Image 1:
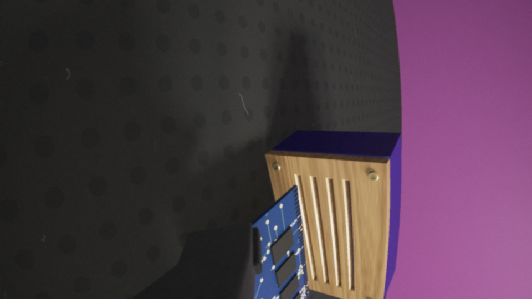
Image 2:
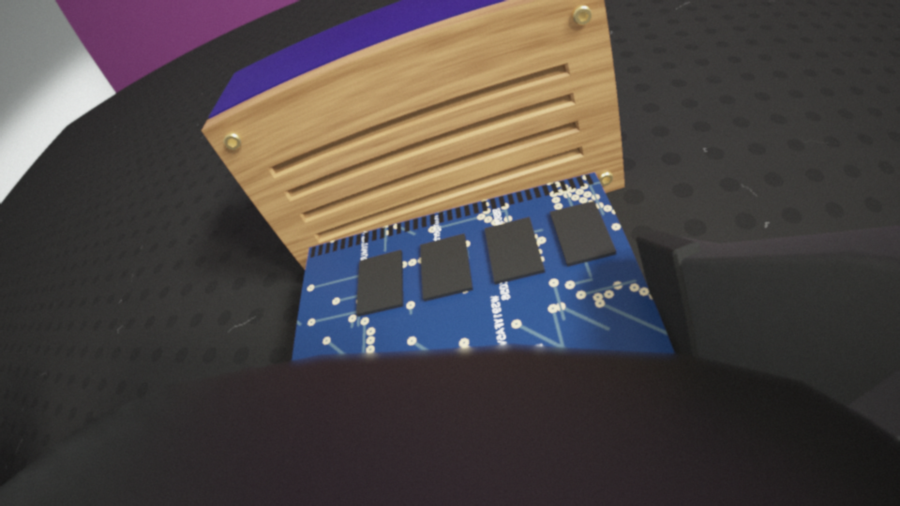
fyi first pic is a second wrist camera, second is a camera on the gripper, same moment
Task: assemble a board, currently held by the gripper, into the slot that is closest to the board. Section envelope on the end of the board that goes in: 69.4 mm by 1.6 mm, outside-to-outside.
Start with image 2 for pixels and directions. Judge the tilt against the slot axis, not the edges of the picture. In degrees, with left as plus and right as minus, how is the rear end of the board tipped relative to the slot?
+3°

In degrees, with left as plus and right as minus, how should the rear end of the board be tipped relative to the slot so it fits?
-3°

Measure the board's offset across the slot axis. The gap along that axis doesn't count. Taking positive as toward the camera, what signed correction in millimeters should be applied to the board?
-2 mm

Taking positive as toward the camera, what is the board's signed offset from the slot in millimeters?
+2 mm
